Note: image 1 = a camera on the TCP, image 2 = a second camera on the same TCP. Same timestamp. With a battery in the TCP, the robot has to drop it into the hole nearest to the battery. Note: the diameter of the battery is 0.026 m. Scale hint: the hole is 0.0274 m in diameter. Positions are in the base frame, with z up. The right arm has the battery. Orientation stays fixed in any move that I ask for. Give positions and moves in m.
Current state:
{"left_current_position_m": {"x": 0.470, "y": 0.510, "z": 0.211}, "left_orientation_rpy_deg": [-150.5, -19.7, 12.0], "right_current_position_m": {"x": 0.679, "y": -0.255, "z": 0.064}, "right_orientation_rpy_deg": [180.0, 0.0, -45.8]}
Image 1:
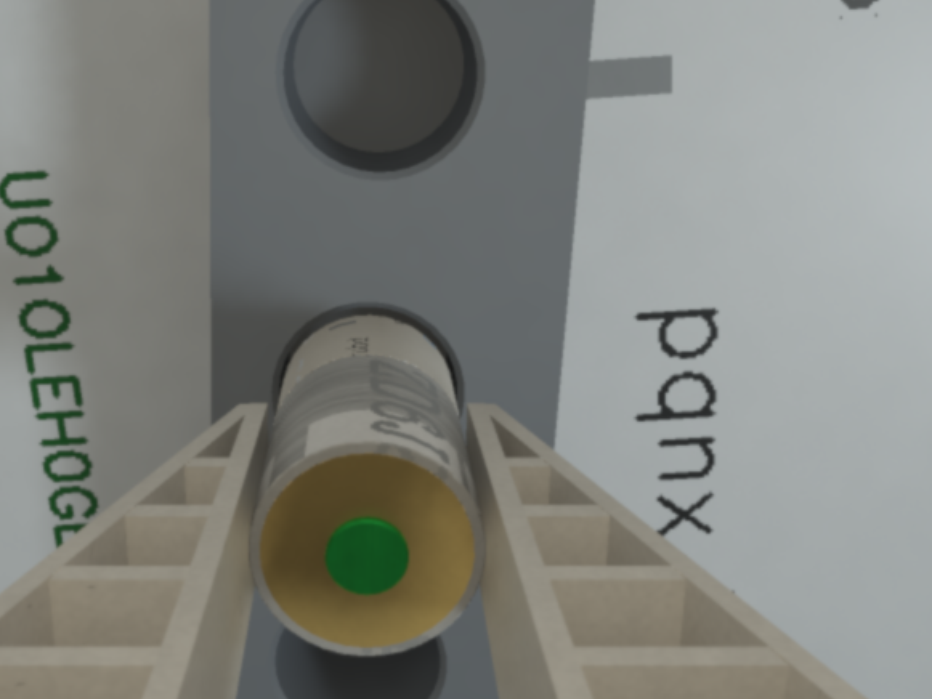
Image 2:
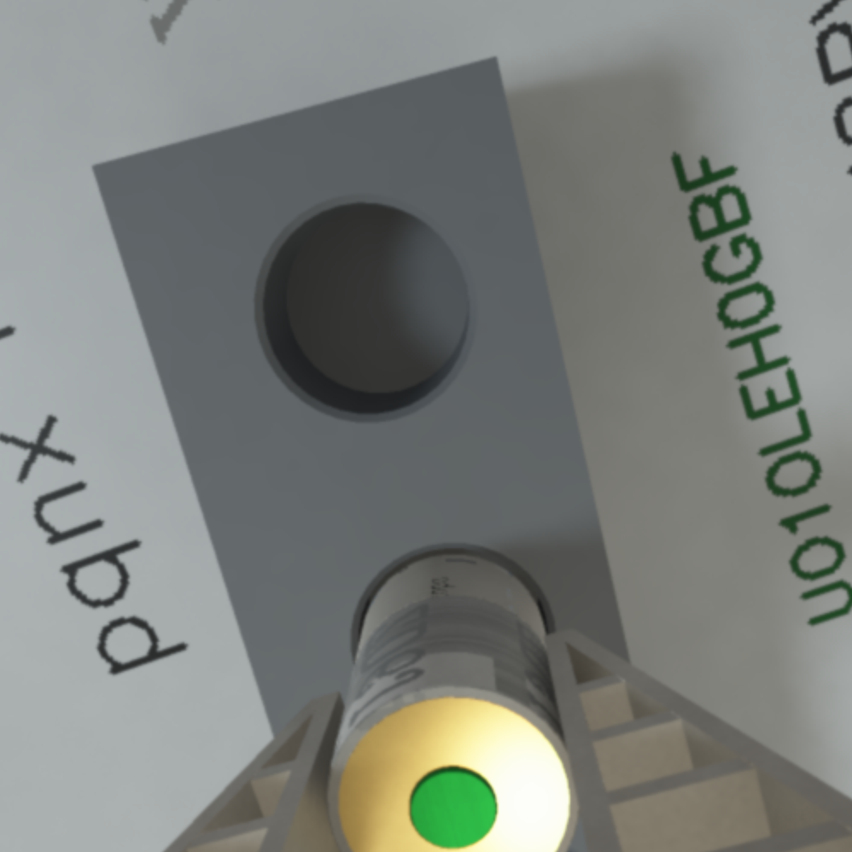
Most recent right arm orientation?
[180.0, 0.0, -45.8]
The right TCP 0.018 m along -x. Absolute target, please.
{"x": 0.661, "y": -0.255, "z": 0.064}
